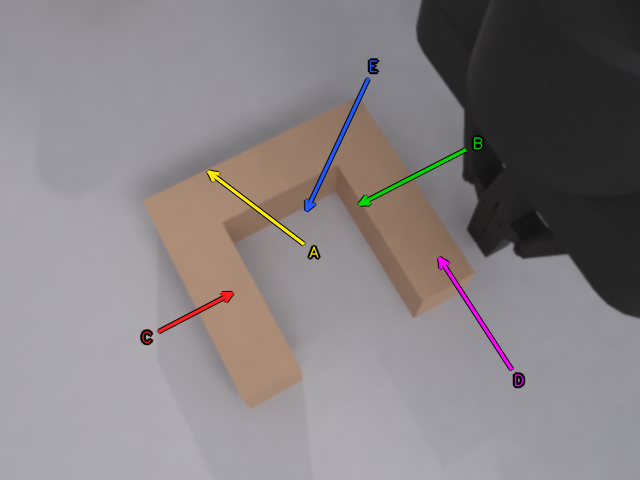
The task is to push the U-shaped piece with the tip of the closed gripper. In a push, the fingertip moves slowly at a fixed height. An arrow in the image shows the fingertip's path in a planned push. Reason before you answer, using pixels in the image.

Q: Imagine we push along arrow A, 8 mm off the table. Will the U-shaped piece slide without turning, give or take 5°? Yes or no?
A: Center of mass: [297, 232]
Path: [303, 243] to [209, 172]
Looking along the push, its line passes 1 mm left of the center of mass.
That leaves almost no lever to turn it.
Answer: Yes
